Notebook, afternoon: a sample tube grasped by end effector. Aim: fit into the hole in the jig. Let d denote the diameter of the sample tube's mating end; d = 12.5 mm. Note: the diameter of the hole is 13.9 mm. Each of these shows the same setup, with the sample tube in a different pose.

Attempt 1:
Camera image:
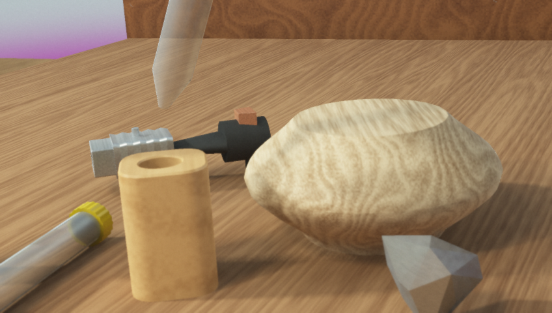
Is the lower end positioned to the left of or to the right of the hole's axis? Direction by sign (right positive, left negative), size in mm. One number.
2.8
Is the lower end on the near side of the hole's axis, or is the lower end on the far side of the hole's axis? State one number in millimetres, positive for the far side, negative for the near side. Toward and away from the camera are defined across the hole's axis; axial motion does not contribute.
-1.6
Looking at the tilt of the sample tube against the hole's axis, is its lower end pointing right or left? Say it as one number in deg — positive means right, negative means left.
-19

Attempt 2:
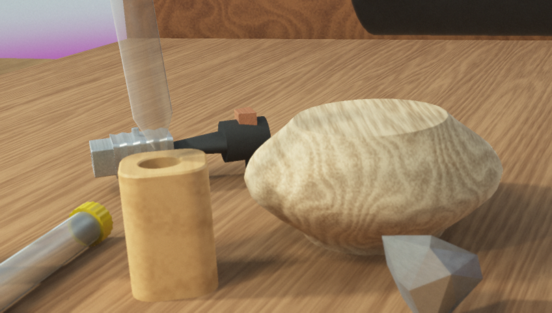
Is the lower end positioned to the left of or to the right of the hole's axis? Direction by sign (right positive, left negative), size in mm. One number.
0.1
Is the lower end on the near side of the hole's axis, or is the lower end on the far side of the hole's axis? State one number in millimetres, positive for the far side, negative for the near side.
1.7
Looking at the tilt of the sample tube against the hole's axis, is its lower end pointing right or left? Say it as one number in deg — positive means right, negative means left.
4

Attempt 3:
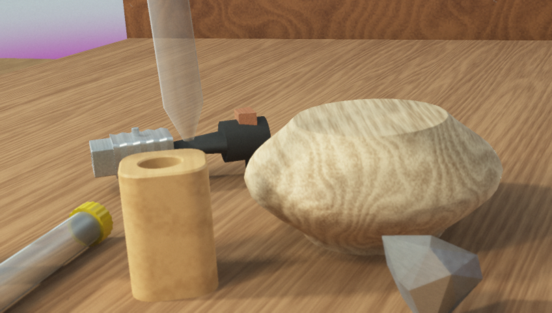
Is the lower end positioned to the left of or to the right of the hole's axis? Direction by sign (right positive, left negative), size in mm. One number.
9.7
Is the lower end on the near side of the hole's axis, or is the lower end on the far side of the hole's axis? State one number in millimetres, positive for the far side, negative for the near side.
-4.0
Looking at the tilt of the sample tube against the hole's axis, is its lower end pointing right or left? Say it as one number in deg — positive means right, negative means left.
3

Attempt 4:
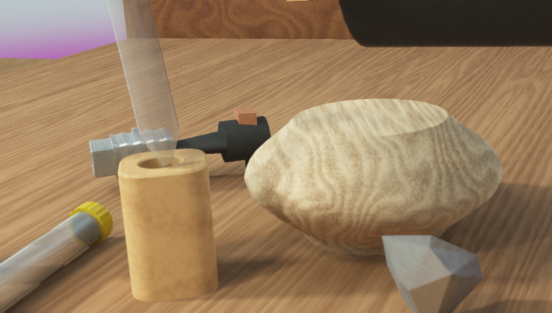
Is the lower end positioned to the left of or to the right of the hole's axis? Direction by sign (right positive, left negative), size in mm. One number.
2.3
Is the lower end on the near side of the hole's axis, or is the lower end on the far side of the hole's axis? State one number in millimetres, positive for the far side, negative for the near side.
-6.6
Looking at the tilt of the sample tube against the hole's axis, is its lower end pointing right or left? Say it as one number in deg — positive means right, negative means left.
7
